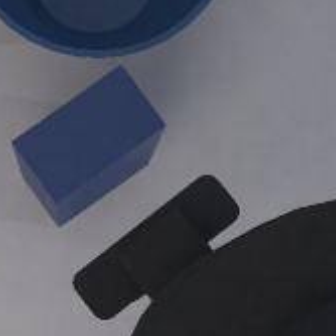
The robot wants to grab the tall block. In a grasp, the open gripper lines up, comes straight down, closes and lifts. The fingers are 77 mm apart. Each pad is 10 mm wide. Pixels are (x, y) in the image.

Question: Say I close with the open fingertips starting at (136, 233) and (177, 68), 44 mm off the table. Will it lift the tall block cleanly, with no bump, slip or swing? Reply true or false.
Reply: false
